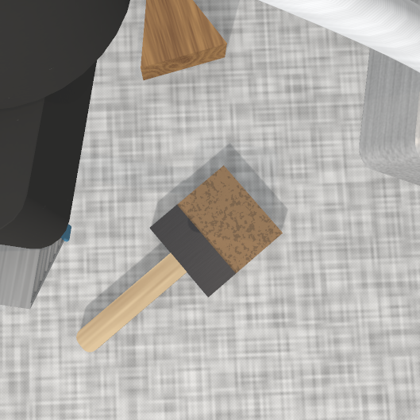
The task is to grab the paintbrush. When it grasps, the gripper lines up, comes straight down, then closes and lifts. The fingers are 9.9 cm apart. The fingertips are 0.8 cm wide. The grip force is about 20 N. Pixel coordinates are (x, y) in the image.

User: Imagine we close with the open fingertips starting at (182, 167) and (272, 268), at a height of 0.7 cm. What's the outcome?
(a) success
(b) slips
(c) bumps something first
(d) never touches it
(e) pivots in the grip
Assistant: a
